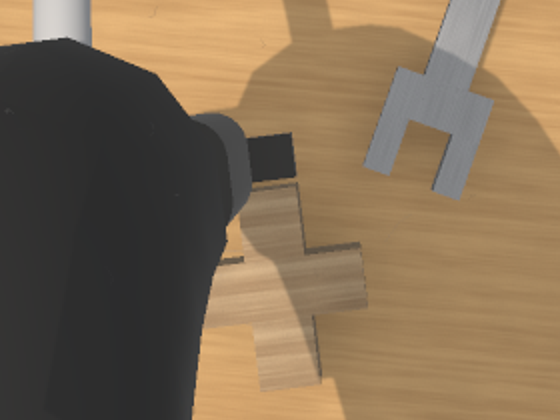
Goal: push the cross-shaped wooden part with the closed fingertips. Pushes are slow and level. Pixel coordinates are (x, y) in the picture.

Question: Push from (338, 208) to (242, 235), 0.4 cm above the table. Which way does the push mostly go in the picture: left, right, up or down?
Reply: left

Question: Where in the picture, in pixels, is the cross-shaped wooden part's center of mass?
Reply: (279, 284)

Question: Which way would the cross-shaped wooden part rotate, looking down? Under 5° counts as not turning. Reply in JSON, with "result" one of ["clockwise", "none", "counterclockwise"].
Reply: {"result": "counterclockwise"}
